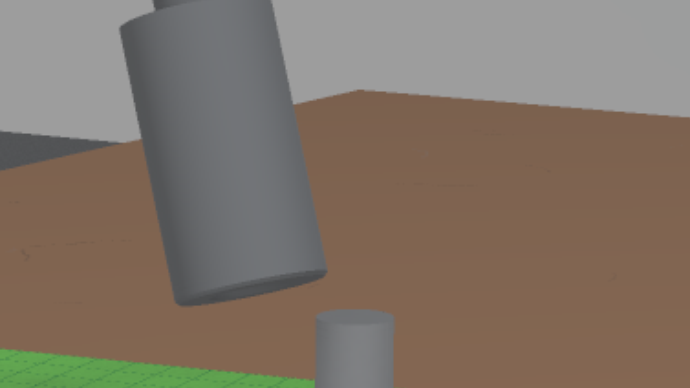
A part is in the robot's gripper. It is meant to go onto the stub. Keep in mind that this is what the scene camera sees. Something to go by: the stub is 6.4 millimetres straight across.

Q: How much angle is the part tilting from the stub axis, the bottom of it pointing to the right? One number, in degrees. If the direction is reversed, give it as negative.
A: 12

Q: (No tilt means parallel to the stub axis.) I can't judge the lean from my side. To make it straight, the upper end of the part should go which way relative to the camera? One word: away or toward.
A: toward

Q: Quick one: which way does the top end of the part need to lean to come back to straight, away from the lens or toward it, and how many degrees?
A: Toward the lens, 16°

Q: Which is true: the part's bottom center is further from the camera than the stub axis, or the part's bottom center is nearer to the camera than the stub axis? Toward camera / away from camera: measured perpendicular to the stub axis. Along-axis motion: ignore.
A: nearer

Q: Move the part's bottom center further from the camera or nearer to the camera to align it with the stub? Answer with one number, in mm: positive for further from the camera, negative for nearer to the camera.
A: 7.3

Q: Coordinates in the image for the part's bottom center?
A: (252, 290)

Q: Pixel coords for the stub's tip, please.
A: (355, 316)

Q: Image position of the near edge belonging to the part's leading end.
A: (246, 285)

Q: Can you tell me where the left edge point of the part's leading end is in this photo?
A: (175, 306)

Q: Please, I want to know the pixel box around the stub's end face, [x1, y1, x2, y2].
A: [315, 308, 394, 324]

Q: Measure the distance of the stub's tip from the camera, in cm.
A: 23.3 cm

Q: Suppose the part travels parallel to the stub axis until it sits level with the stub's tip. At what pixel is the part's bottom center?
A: (252, 335)

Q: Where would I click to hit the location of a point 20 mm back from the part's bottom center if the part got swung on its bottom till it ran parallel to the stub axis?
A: (253, 36)
